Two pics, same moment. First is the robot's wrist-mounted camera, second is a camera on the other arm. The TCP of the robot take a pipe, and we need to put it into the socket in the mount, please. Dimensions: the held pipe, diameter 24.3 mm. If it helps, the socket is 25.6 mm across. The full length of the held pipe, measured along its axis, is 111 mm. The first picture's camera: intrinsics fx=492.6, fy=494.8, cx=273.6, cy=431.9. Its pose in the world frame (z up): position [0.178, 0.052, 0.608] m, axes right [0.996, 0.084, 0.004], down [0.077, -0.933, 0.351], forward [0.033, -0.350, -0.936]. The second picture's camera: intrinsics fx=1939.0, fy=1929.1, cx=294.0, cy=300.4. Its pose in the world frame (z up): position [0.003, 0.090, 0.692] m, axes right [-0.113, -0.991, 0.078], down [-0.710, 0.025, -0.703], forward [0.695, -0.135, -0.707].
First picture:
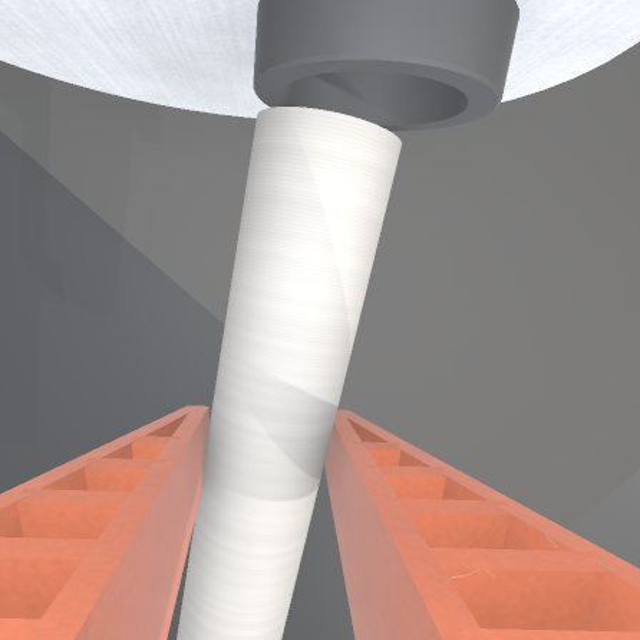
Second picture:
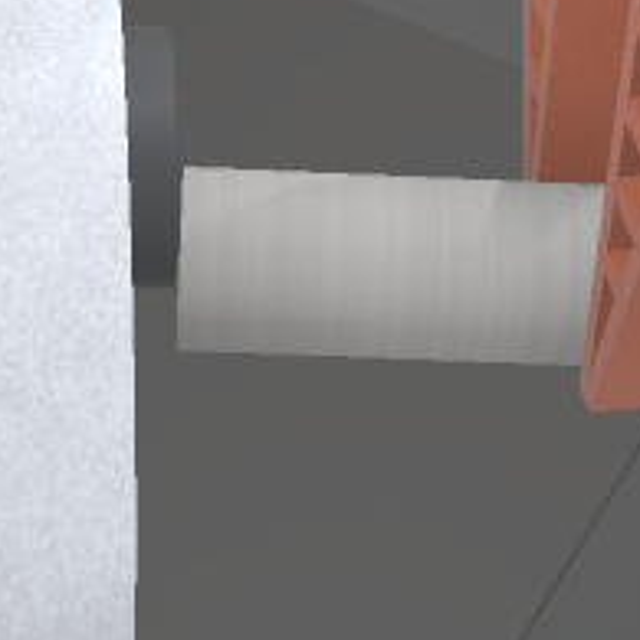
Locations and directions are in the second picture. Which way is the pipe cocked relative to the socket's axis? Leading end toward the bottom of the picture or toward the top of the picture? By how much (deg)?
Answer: 3° up
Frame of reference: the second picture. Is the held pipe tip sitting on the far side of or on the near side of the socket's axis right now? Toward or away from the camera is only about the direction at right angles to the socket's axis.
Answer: Far side
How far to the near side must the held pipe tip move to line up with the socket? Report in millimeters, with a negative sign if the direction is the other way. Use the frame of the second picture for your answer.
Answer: 6
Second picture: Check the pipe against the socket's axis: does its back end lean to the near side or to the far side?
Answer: Near side
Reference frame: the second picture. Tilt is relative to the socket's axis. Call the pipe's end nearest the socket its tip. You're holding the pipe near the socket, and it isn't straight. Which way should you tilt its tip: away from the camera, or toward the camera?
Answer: toward
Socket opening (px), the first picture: (372, 102)
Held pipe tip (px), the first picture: (328, 132)
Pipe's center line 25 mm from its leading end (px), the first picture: (298, 287)
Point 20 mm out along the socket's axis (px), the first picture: (352, 255)
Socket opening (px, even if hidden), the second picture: (170, 158)
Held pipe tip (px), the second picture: (180, 258)
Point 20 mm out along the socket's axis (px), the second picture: (324, 156)
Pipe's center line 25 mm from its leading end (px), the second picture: (369, 266)
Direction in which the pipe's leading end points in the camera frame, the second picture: [-1.00, -0.04, -0.05]
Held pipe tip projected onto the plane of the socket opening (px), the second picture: (169, 258)
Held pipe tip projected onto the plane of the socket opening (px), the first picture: (329, 122)
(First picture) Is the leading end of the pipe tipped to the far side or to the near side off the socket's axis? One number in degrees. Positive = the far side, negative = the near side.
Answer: 1
